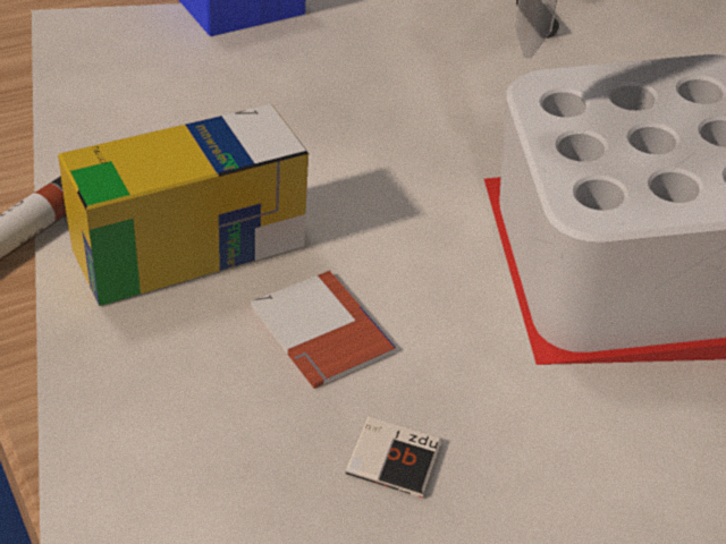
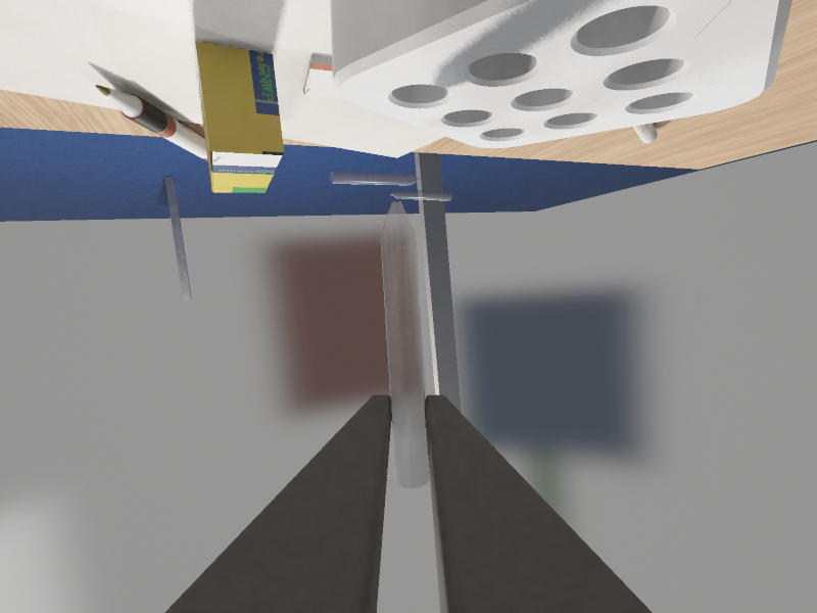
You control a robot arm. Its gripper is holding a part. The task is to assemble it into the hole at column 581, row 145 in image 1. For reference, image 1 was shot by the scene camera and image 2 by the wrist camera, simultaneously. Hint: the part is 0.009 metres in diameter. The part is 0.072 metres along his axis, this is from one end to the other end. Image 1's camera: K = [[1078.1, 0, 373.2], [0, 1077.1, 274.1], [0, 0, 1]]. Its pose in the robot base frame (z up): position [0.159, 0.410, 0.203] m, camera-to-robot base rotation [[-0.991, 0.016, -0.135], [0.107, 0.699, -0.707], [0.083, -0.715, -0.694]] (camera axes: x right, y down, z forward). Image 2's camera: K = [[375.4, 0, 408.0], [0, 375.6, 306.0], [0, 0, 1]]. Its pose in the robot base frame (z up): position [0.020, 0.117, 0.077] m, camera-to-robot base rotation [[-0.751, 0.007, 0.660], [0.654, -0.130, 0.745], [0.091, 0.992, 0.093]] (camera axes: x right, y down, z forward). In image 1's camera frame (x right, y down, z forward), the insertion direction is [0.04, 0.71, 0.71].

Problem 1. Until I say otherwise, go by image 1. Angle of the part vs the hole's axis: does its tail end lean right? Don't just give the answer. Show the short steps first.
Tip at [527, 56]
10 mm back along its center line: [534, 20]
If it were straight, that would be at [530, 20]
The difference has a component of 3.8 px right
At about 4.19 px/mm, that's 3.8 / 4.19 = 0.9 mm
Its tail end leans asin(0.9 / 10) = 5° that way, so its tip points left
Answer: Yes
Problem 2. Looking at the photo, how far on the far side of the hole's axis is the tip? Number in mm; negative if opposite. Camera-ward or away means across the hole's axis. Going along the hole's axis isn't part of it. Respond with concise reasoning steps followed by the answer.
Image 1: tip at [527, 56], hole at [581, 145]
Image 2: tip at [396, 202], hole at [467, 119]
Let g be the gap along the axis, d the offset away from image 1's camera, and s the offset to the right in image 1
s ≈ -15.4 mm
In image 1 it looks 20.4 mm out along the axis: 0.79 g + 0.61 d + 0.02 s = 20.4
In image 2 it looks 17.8 mm out along the axis: 0.96 g - 0.27 d - 0.08 s = 17.8
Solving: g = 19.6 mm, d = 8.5 mm
Answer: 8.5
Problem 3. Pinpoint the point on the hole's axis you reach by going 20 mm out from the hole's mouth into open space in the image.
[589, 79]
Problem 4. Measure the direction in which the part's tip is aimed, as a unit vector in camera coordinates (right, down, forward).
[-0.06, 0.74, 0.67]
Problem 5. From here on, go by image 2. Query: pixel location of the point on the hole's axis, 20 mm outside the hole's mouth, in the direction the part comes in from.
[465, 204]
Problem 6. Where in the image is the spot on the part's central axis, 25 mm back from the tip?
[402, 302]
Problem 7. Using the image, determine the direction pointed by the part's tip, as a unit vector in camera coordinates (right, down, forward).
[-0.06, -0.99, -0.08]
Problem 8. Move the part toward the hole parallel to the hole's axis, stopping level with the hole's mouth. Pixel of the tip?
[395, 117]
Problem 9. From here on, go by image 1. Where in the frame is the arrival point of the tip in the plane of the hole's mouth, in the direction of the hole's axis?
[522, 120]
